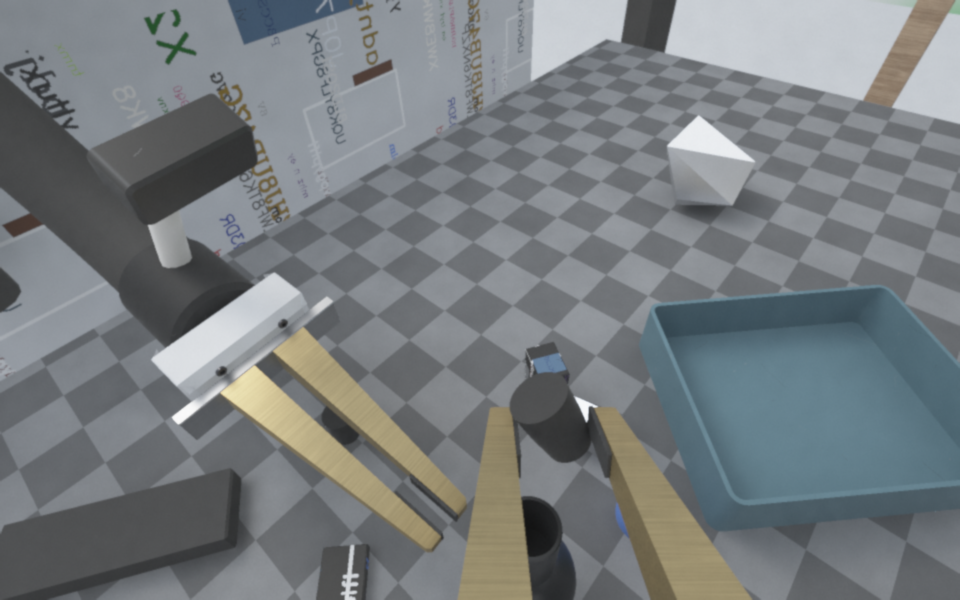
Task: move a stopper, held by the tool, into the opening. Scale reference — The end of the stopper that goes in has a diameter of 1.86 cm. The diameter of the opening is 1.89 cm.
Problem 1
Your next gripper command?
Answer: Swing the stopper's tail end 30.0° to the right, pivoting on its leading end. Shift the stopper 7 mm to the left and 21 mm nearer to the camera. Then push it straight in.

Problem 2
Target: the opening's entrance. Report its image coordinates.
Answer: (530, 527)

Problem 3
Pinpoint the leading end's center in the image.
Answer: (569, 441)

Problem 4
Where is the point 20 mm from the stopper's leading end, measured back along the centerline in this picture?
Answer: (543, 404)

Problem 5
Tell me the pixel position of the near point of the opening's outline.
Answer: (524, 555)

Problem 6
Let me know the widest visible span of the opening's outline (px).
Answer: 59 px

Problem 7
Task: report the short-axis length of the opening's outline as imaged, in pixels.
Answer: 54 px

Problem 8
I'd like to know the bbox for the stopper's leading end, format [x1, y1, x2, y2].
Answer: [547, 421, 591, 463]

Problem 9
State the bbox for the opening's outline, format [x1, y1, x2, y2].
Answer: [501, 499, 558, 556]

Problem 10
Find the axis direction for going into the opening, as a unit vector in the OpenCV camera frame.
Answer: [0.01, 0.74, 0.68]

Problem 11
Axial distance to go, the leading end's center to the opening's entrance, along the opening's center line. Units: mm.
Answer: 24 mm

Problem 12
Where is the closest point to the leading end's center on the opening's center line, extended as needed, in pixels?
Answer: (534, 494)

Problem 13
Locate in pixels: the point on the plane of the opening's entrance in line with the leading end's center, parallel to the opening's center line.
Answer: (561, 476)
